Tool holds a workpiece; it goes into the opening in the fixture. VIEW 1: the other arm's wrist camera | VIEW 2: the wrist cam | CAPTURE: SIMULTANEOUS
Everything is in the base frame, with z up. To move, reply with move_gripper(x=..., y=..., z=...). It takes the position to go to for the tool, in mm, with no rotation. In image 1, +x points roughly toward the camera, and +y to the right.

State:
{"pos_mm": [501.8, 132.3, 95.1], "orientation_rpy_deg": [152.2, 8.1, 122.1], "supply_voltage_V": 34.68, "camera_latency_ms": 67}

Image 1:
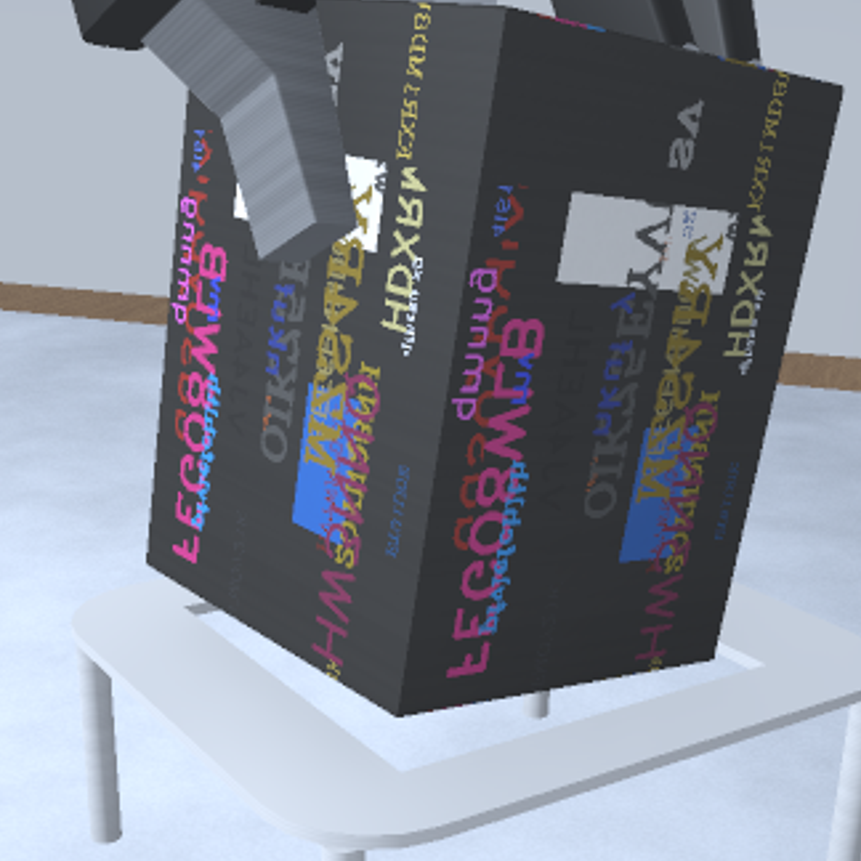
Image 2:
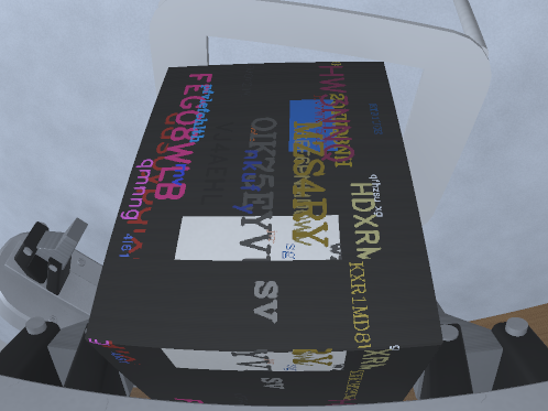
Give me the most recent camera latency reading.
67 ms
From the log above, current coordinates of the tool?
[501.8, 132.3, 95.1]
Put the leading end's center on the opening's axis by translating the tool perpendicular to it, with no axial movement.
move_gripper(x=498.5, y=138.4, z=95.1)
